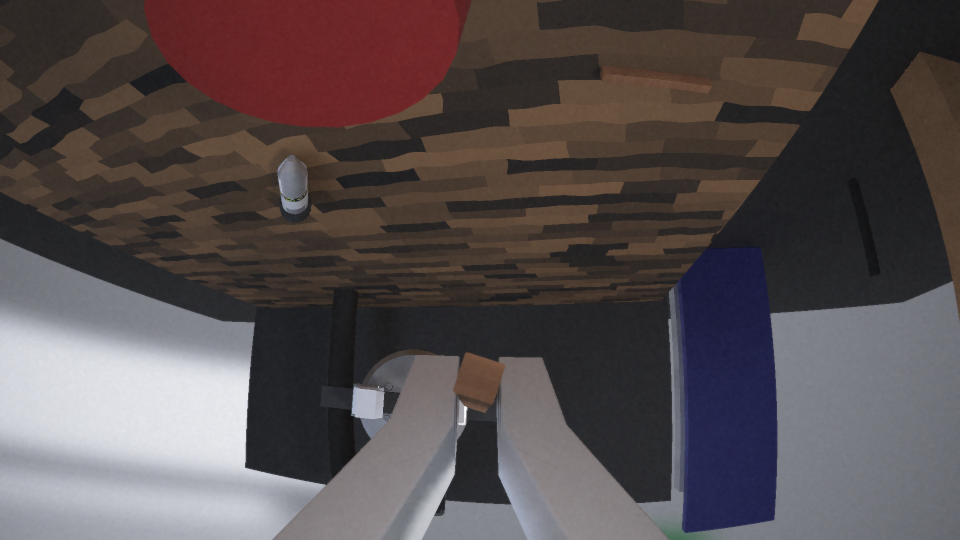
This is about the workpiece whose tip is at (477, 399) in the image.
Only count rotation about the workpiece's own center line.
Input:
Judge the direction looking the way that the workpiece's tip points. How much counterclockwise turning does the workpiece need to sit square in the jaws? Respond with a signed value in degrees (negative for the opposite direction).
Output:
16.7
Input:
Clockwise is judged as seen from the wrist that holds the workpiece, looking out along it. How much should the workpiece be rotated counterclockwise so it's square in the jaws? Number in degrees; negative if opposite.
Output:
16.7
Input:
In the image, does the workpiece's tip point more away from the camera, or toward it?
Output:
away
